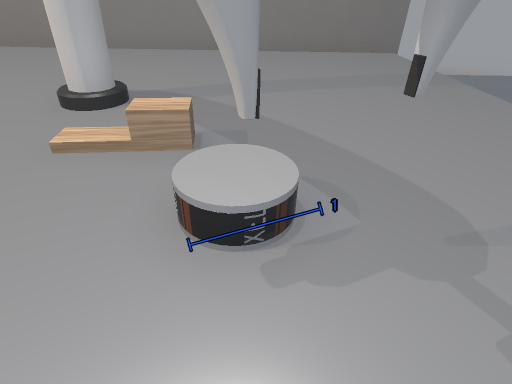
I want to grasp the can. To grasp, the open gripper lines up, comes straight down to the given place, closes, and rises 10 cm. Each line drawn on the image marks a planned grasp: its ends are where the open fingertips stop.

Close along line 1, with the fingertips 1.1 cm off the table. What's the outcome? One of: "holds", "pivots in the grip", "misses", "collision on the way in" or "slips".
slips
